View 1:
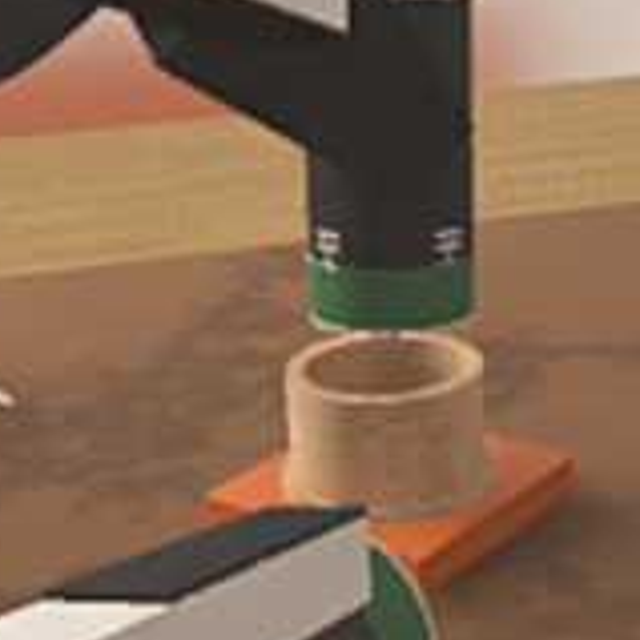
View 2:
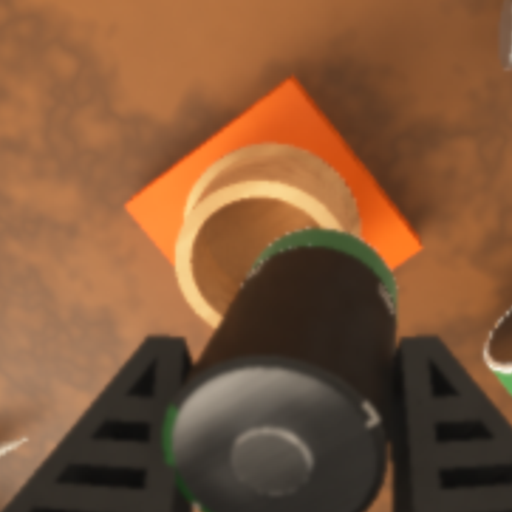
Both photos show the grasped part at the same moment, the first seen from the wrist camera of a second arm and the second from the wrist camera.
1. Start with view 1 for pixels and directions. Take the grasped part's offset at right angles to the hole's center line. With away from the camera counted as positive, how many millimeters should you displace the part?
11.3 mm
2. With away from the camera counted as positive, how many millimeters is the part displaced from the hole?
-11.3 mm
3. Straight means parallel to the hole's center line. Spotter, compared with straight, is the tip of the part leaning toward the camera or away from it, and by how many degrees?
Toward the camera, 5°
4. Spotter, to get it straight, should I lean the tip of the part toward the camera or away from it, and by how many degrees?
Away from the camera, 5°
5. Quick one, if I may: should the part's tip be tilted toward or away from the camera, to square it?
Away
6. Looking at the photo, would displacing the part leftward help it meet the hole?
Yes
